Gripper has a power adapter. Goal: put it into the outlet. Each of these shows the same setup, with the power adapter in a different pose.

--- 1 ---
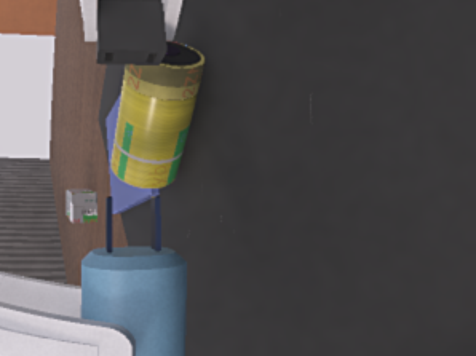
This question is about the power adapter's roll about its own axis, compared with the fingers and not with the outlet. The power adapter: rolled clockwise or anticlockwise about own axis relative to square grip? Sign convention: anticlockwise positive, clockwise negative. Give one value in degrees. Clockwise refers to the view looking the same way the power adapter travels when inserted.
-21

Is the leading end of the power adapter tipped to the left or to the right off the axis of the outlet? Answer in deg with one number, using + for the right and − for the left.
0

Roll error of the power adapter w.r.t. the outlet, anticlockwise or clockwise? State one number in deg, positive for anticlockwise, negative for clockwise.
0
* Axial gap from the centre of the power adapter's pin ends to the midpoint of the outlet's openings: 40.5 mm

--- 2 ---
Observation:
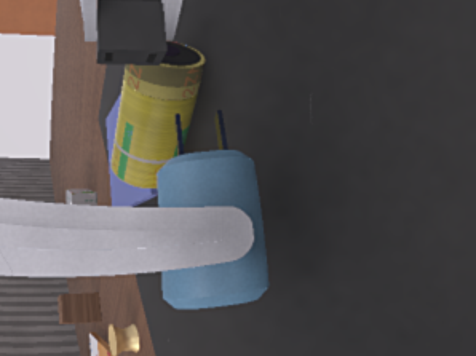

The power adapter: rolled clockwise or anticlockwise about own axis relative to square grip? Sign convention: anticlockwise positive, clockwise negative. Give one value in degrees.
11

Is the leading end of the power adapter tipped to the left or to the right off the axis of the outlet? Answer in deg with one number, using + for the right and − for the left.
-3

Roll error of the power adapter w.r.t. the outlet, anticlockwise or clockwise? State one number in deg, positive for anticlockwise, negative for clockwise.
11
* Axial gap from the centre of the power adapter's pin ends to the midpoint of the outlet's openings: 16.6 mm

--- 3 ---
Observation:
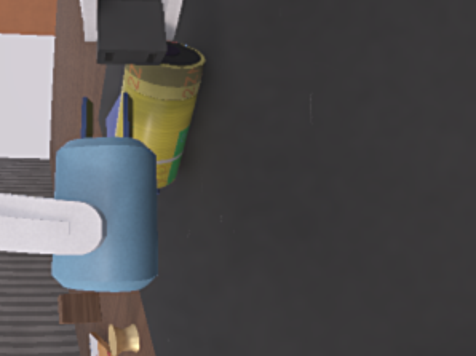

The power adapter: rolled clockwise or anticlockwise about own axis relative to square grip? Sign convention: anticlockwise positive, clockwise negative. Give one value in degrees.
0

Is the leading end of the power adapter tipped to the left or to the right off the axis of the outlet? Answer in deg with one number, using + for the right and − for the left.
0

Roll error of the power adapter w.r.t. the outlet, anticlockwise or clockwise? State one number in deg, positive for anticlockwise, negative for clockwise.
21
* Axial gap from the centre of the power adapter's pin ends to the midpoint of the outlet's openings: 10.5 mm

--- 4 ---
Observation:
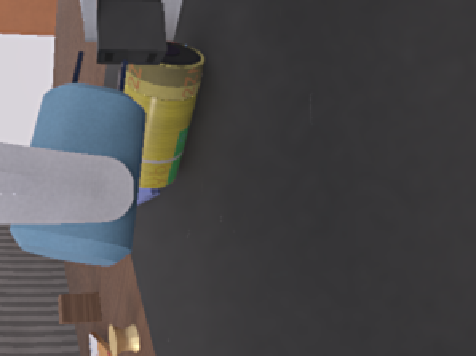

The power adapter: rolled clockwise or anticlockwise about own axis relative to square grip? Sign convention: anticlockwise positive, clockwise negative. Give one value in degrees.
18

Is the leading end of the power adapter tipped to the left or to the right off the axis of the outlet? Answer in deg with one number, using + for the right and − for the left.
7

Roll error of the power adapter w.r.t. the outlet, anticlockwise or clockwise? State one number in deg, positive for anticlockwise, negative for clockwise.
-4
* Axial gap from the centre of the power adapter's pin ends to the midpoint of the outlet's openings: 1.9 mm

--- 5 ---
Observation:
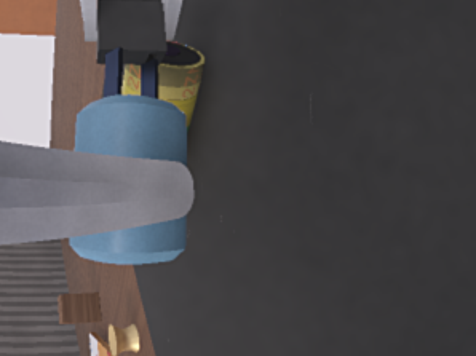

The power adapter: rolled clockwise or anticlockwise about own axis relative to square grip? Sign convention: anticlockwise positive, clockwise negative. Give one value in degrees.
5

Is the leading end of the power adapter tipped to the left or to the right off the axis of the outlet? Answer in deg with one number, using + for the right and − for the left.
2

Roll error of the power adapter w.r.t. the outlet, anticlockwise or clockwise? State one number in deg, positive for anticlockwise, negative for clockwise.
-30
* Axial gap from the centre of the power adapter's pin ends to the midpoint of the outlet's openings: 1.3 mm

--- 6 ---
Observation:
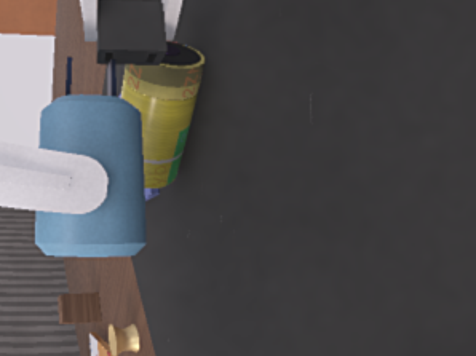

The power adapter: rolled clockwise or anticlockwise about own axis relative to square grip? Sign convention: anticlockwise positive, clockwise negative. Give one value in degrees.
-8

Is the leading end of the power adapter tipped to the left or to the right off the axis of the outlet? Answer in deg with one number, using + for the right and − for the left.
-1

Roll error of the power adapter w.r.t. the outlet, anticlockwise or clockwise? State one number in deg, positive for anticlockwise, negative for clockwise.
-4
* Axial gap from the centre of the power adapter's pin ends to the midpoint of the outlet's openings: 1.1 mm

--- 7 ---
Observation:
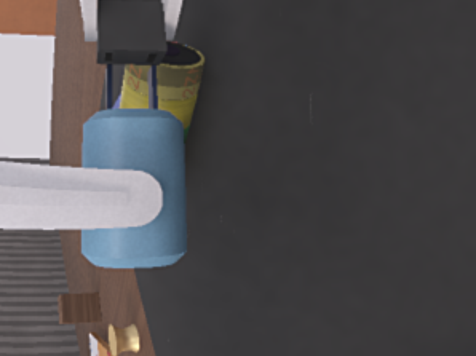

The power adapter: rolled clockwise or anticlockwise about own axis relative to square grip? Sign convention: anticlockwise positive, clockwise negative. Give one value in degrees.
0

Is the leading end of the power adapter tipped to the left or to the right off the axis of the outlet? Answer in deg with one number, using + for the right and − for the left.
0

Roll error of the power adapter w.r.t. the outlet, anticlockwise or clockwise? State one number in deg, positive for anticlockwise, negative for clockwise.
0
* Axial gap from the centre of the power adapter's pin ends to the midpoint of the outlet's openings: 3.1 mm

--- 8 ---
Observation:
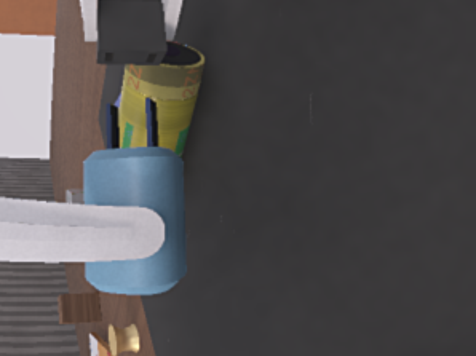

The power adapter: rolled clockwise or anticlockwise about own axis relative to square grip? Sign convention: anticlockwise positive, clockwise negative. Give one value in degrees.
30

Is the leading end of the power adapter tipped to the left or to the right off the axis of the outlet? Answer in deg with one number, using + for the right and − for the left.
-1

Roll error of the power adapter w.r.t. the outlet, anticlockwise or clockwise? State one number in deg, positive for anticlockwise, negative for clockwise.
29
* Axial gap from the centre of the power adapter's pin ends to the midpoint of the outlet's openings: 11.8 mm
